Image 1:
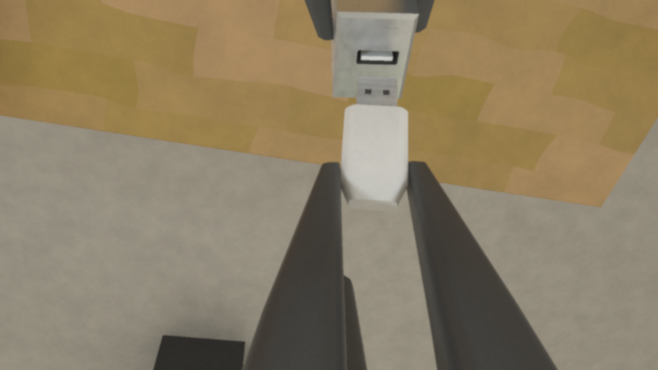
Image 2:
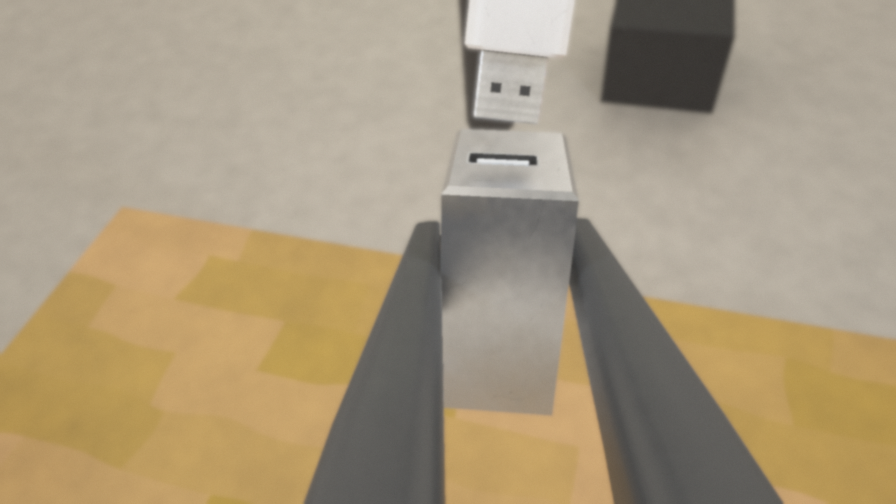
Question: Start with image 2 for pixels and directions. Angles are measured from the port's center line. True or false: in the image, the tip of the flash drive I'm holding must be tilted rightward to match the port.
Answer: True
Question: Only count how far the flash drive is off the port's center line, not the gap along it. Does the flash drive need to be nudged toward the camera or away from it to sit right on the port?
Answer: Toward it
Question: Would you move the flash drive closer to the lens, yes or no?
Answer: Yes
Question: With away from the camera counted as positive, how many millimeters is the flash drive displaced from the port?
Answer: 3.8 mm
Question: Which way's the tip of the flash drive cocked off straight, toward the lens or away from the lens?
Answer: Toward
